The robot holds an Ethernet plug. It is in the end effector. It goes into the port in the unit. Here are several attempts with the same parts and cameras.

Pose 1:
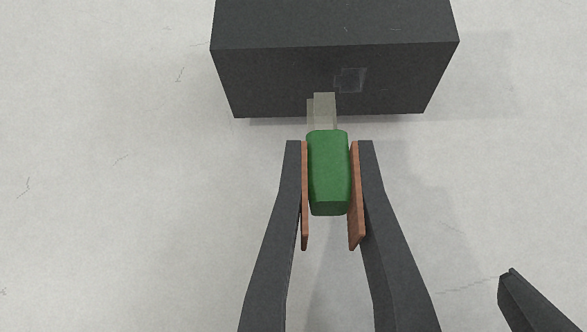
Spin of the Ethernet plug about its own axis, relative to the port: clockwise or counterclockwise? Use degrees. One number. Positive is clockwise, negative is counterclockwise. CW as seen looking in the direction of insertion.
1

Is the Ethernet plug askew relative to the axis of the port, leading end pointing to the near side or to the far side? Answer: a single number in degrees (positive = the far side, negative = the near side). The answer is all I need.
-1

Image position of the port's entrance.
(352, 80)

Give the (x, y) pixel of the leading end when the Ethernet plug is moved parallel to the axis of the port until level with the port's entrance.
(322, 81)

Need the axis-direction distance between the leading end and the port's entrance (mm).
8.6 mm

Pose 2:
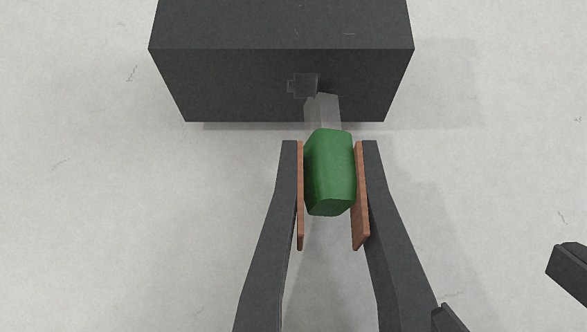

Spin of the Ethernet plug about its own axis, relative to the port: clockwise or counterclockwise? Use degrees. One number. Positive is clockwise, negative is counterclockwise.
17

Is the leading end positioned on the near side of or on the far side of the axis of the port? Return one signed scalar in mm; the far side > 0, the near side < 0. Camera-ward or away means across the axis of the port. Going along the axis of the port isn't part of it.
5.9

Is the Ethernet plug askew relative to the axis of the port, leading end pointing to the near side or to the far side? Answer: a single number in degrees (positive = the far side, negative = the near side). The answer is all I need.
1

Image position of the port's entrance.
(306, 86)

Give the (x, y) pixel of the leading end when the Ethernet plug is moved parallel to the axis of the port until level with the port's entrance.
(321, 96)

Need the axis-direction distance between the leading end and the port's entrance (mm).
2.7 mm

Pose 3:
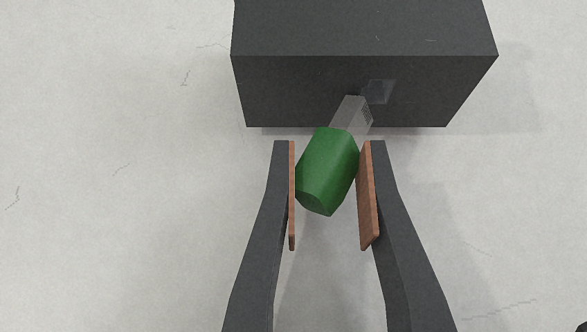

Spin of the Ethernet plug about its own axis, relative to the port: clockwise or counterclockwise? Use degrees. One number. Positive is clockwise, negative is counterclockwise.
-27

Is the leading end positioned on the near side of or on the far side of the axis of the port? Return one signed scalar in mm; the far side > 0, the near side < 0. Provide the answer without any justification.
2.8

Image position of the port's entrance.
(378, 92)

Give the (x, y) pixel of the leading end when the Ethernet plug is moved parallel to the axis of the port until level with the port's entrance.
(359, 100)

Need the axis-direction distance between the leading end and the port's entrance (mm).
2.8 mm

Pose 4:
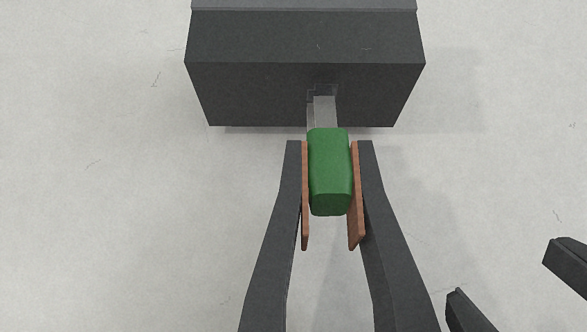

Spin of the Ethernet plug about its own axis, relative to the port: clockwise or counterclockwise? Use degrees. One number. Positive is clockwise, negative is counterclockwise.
-1

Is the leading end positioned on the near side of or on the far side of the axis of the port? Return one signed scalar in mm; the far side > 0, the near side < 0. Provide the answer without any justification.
-2.2

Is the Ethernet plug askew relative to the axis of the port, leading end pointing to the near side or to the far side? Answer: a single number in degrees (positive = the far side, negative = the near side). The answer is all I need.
8

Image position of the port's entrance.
(324, 95)

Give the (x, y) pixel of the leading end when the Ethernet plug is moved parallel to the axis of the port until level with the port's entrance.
(322, 91)

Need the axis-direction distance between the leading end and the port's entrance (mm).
6.5 mm

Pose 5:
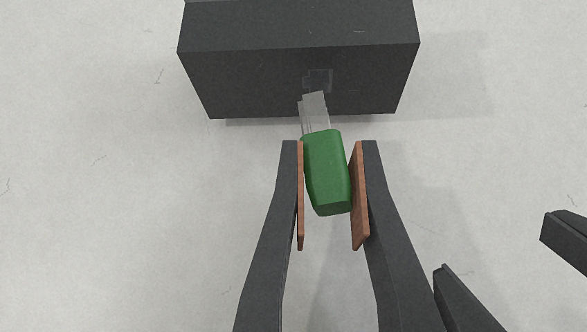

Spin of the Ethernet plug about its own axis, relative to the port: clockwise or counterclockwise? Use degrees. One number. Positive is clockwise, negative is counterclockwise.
-10

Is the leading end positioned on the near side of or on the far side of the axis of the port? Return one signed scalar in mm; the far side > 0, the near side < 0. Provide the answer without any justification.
-2.6

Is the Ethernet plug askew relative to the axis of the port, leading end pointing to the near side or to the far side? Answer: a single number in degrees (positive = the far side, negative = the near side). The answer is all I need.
-3

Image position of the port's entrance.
(320, 81)

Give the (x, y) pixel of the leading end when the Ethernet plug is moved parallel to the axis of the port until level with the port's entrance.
(314, 77)

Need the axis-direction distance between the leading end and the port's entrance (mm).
9.9 mm

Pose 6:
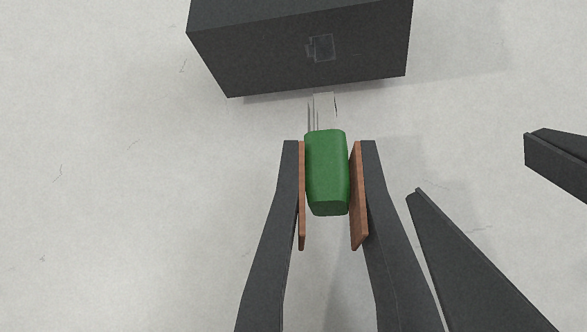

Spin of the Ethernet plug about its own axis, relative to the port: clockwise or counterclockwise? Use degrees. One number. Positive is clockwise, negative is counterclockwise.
0

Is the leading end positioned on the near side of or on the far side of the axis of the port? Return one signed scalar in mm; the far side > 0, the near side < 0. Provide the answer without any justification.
0.1

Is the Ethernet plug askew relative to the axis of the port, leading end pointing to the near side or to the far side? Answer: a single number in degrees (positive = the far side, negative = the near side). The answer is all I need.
0

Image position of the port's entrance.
(323, 48)

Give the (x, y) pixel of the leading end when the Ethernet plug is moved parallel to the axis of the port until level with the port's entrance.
(323, 48)

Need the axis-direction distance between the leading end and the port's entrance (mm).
23.0 mm

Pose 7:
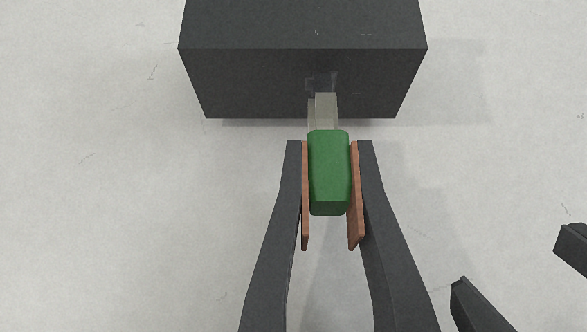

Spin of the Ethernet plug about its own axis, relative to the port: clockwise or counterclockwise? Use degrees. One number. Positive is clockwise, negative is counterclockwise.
0

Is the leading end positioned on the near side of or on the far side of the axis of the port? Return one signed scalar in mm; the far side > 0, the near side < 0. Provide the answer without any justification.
0.0

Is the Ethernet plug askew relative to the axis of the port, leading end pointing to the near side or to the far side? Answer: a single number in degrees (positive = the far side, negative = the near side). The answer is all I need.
0

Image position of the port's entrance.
(323, 84)

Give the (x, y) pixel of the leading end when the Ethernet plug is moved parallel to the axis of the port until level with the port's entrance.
(323, 84)

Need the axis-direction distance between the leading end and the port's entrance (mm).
7.5 mm
